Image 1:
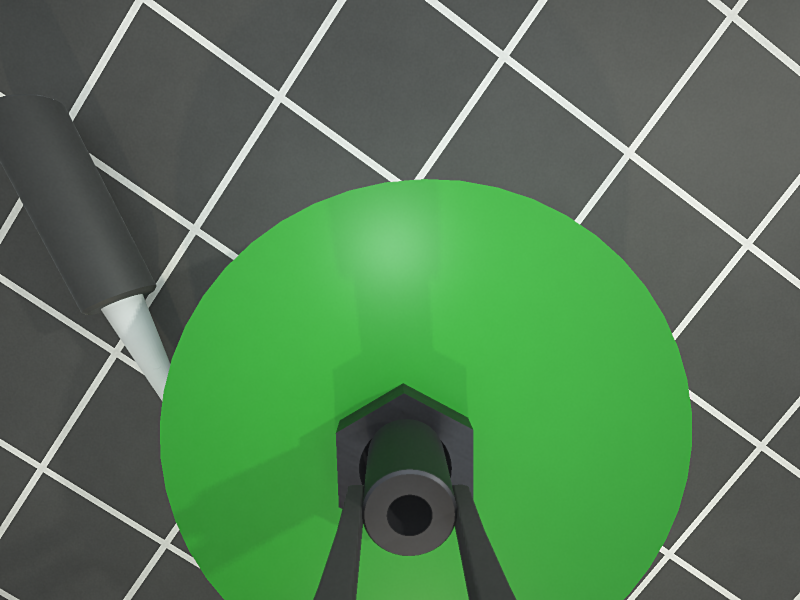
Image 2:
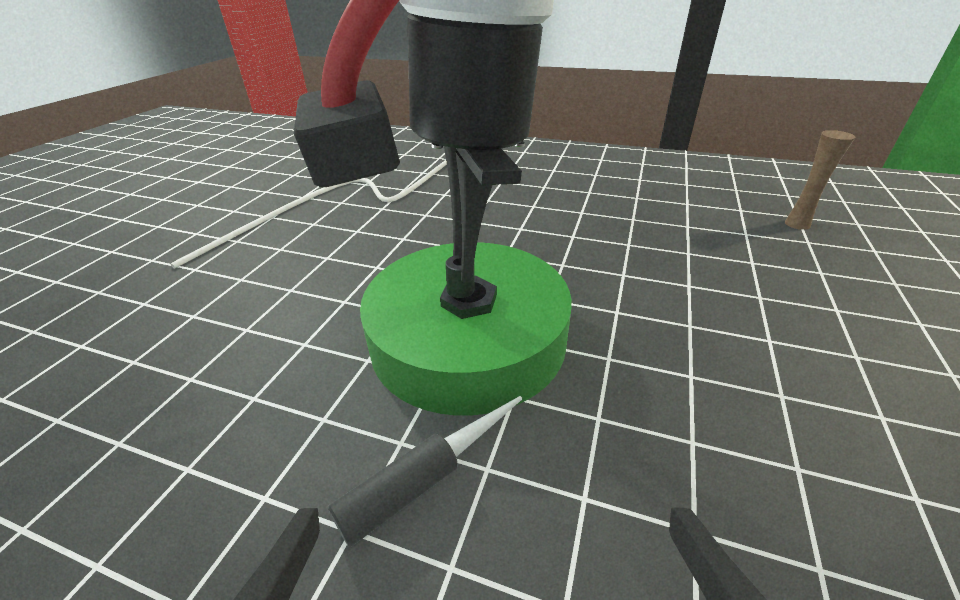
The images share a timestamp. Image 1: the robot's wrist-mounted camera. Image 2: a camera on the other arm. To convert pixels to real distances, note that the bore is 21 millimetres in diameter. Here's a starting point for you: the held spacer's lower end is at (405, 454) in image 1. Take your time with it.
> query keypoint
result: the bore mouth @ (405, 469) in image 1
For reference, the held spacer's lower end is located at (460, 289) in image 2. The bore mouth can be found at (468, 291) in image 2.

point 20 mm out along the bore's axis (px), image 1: (408, 529)
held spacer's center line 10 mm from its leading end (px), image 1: (407, 482)
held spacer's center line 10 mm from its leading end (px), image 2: (460, 275)
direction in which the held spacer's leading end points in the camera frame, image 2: [-0.01, 0.80, 0.61]
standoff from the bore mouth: 2.7 mm
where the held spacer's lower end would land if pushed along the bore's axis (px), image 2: (460, 293)
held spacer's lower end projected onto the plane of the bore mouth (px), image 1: (405, 448)
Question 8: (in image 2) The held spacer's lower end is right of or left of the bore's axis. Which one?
left
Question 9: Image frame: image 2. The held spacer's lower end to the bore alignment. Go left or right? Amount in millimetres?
4.8 mm right
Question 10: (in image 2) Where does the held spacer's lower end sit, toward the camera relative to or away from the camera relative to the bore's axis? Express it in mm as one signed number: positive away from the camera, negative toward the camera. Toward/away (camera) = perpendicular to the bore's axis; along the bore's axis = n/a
-1.0
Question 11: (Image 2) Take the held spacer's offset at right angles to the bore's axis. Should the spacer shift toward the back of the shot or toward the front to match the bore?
Toward the back
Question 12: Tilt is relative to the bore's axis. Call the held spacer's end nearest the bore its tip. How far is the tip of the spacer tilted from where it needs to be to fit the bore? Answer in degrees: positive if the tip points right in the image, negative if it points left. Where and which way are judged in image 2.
-2°
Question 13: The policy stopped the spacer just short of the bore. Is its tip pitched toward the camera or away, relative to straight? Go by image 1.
Its tip is pitched toward the camera.
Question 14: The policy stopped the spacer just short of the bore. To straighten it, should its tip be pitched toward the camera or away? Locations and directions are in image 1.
Its tip should be pitched away from the camera.
